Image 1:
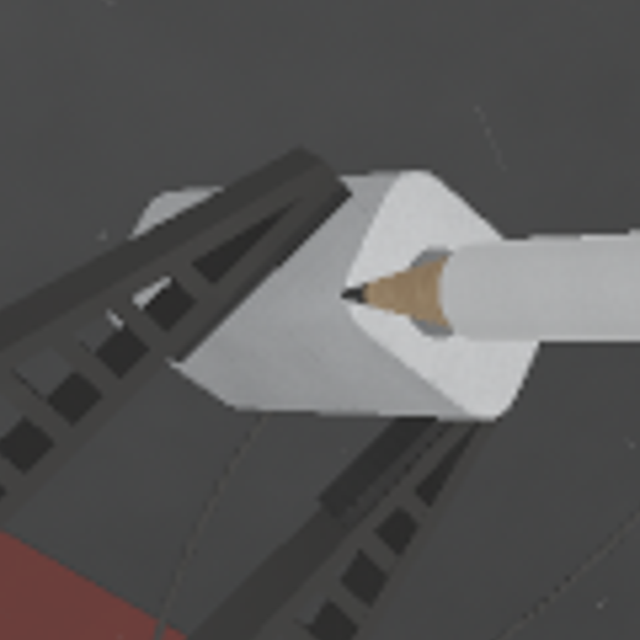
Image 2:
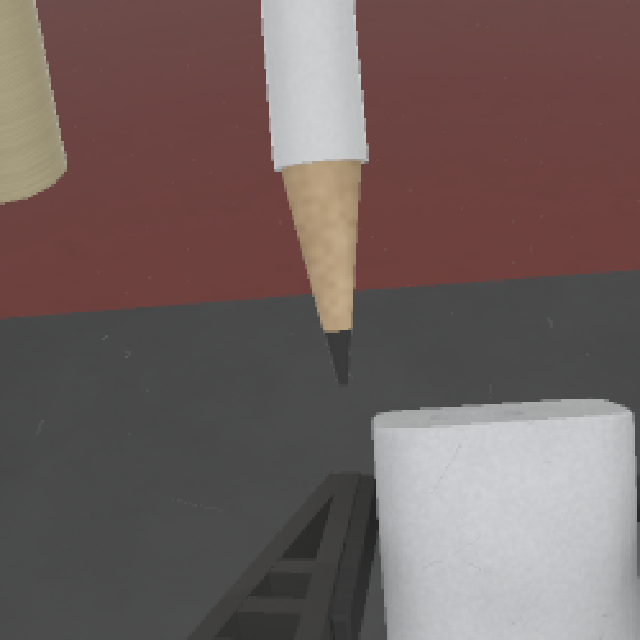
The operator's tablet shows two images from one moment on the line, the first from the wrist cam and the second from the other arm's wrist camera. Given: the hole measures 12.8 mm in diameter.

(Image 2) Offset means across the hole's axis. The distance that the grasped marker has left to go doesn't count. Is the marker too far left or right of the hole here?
left

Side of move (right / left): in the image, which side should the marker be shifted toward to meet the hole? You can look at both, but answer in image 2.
Right

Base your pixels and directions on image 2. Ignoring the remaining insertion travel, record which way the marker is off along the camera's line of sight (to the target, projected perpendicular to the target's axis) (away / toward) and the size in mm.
Toward, 12.6 mm

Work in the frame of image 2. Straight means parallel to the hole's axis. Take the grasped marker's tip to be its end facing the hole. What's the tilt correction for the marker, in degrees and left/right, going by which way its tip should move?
2.9° left

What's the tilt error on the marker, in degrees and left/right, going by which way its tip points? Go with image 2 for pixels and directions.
2.9° right
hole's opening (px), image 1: (438, 293)
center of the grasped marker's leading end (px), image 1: (344, 294)
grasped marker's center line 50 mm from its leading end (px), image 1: (606, 288)
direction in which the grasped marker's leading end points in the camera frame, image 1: [-0.73, -0.04, 0.69]
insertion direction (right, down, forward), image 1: [-0.77, -0.04, 0.64]
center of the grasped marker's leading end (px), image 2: (343, 384)
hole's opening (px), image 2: (476, 414)
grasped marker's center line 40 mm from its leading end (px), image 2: (312, 68)
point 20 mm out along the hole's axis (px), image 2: (468, 269)
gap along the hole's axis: 6.1 mm
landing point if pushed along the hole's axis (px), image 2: (346, 432)
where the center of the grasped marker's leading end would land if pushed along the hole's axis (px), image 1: (315, 295)
